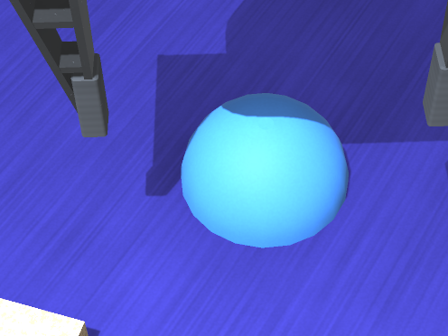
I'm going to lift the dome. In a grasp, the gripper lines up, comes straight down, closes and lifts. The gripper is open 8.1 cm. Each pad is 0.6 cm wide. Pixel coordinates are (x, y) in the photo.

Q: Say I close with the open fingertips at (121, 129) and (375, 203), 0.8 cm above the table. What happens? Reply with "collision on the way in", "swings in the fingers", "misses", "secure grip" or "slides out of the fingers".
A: secure grip
